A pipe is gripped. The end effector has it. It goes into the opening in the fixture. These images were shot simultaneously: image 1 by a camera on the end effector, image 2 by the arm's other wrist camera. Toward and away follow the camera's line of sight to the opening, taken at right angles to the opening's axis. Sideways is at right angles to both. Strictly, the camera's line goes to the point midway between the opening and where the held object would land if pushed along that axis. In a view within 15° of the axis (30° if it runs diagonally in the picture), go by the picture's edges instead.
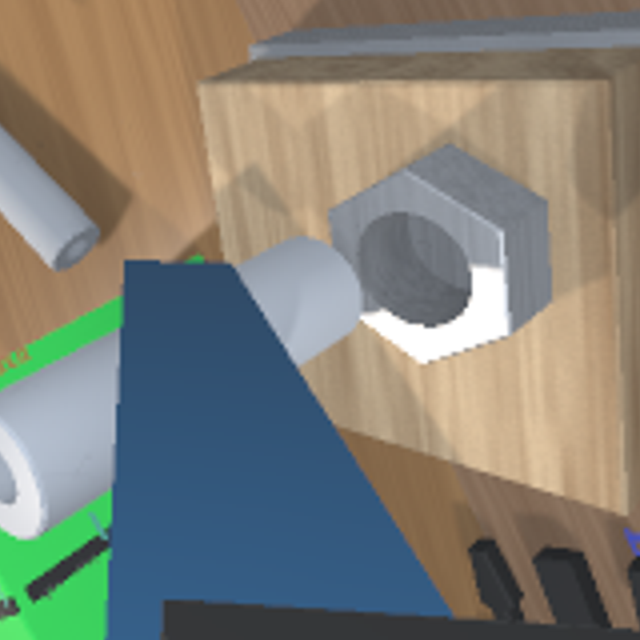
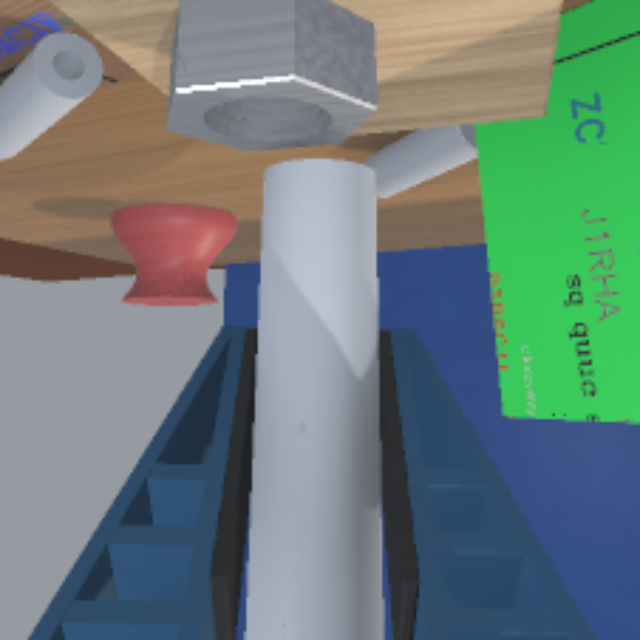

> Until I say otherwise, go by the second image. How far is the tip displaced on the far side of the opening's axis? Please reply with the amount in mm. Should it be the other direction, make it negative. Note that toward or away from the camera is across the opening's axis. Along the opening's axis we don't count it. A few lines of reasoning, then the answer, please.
The second image: tip at (319, 174), opening at (268, 120)
The first image: tip at (313, 288), opening at (412, 270)
Let g be the gap along the axis, d the offset away from the second image's camera, and s the offset to the right in the second image
s ≈ 7.4 mm
In the second image it looks 8.0 mm out along the axis: 0.94 g + 0.34 d - 0.01 s = 8.0
In the first image it looks -5.9 mm across the axis (down is positive): -0.81 d + 0.58 s = -5.9
Solving: g = 4.0 mm, d = 12.6 mm
Answer: +12.6
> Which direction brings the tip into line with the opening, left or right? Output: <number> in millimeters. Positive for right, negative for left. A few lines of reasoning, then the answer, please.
Tip at (319, 174), opening at (268, 120)
Gap along the axis ≈ 4.1 mm
Pushed straight in, it lands at (319, 148)
Its miss has a component of 51.2 px right
Scale that way ≈ 6.91 px/mm
Offset = 51.2 / 6.91 = 7.4 mm
Answer: -7.4
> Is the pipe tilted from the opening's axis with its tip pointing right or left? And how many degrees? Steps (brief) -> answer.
Tip at (319, 174)
50 mm back along its center line: (315, 559)
If it were straight, that would be at (325, 559)
The difference has a component of 10.0 px left
At about 7.94 px/mm, that's 10.0 / 7.94 = 1.3 mm
Its rear end leans asin(1.3 / 50) = 1° that way, so its tip points right
Answer: 1° right
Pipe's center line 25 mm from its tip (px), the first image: (206, 351)
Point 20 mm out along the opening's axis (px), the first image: (330, 325)
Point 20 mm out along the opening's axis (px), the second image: (266, 270)
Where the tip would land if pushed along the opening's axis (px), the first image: (328, 278)
